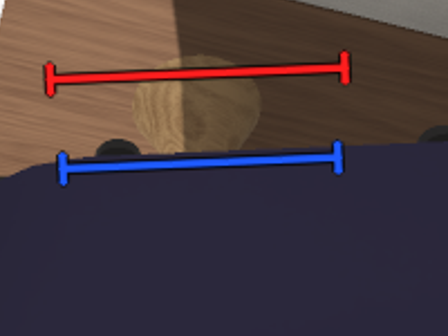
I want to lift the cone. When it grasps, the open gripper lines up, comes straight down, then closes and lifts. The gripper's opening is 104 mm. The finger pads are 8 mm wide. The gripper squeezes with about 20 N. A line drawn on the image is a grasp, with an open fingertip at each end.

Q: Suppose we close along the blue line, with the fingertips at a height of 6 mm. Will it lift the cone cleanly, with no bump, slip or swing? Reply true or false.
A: false
